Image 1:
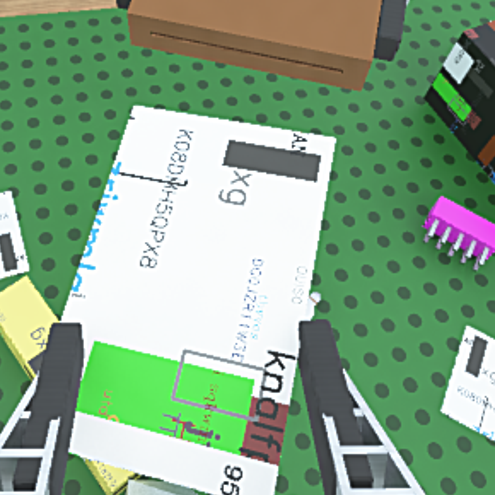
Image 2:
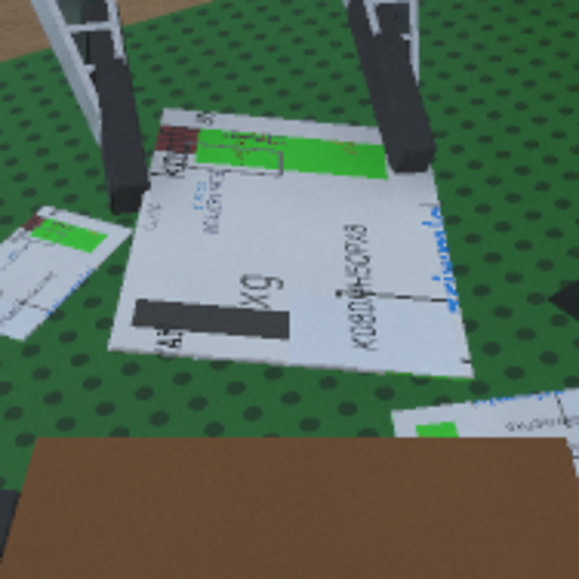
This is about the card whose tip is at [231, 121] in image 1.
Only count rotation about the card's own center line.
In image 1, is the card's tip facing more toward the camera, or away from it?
Away
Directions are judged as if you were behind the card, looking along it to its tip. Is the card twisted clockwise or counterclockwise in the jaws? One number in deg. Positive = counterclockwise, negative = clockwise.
6
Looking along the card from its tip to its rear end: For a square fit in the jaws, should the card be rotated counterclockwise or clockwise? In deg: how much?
6° counterclockwise
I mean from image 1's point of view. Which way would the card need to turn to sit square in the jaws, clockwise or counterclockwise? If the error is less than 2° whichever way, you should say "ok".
Clockwise
